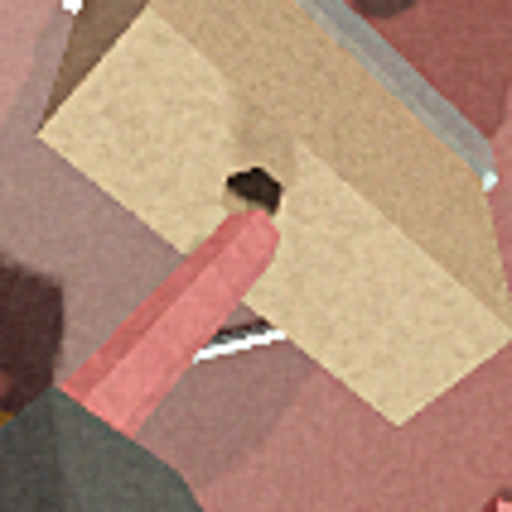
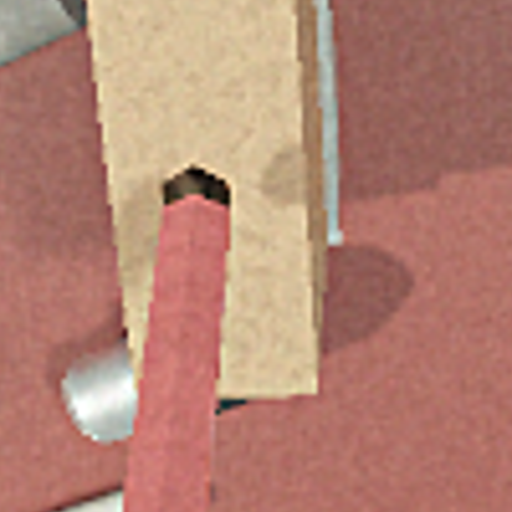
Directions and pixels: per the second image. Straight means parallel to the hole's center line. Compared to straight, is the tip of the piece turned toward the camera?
Yes
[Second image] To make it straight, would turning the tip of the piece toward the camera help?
No
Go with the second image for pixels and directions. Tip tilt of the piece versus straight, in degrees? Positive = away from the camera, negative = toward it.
-17.1°
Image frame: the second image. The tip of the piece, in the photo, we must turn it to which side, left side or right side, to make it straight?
right
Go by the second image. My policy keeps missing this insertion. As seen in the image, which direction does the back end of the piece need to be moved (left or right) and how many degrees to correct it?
Left, 5.9 degrees
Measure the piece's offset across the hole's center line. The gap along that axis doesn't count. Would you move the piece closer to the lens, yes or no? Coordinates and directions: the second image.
No
